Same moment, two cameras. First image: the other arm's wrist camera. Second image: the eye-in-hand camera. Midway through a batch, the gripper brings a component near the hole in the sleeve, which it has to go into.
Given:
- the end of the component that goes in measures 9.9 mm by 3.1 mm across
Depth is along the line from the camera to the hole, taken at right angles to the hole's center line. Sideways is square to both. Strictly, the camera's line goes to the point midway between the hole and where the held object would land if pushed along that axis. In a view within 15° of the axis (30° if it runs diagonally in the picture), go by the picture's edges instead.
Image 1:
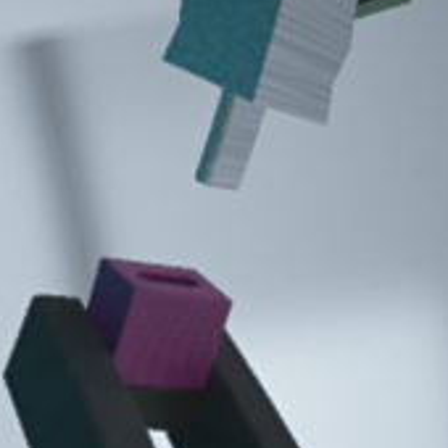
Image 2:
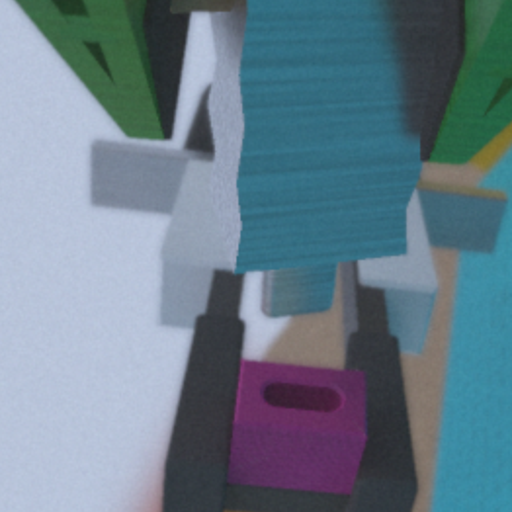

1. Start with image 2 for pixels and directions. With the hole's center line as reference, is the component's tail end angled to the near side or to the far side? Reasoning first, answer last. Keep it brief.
If it were straight, the component would be seen about 44° from end-on
It's seen about 48° from end-on
Its tail end leans 48 - 44 = 4° to the far side, so its tip points to the near side
=> far side
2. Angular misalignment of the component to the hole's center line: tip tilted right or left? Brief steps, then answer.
Tip at (296, 308)
30 mm back along its center line: (314, 104)
If it were straight, that would be at (329, 116)
The difference has a component of 17.3 px left
At about 9.17 px/mm, that's 17.3 / 9.17 = 1.9 mm
Its tail end leans asin(1.9 / 30) = 4° that way, so its tip points right
=> right
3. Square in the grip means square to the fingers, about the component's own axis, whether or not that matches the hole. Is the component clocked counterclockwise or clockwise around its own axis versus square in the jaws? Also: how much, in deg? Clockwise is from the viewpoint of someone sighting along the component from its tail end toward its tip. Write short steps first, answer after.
Across its tip, its midline runs from (262, 312) to (330, 303)
Square in the fingers, that would run from (261, 305) to (331, 310)
So it's rolled about 17° counterclockwise
=> counterclockwise, 17°
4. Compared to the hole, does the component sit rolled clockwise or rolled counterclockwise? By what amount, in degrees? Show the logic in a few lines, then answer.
Across its tip, its midline runs from (262, 312) to (330, 303)
Matched to the hole, that would run from (261, 305) to (331, 310)
So it's rolled about 17° counterclockwise
=> counterclockwise, 17°
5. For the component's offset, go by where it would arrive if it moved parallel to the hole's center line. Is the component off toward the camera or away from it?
away
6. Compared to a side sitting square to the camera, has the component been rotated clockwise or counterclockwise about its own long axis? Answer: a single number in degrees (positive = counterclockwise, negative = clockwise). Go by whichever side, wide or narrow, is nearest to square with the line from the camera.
18
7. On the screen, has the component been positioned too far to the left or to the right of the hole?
It has been positioned too far to the left.
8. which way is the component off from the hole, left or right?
left
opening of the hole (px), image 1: (168, 277)
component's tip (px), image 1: (216, 184)
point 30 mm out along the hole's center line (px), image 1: (216, 81)
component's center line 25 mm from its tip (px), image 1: (267, 19)
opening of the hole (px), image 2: (303, 394)
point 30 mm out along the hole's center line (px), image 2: (333, 238)
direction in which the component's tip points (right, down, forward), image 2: [-0.09, 0.79, 0.61]
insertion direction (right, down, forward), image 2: [-0.15, 0.73, 0.66]
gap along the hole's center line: 15.7 mm
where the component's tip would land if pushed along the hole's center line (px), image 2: (284, 383)
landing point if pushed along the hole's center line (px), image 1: (188, 284)
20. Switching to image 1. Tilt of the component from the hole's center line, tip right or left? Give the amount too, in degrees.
left, 5°
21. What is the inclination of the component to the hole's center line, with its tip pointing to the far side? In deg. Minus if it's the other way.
1
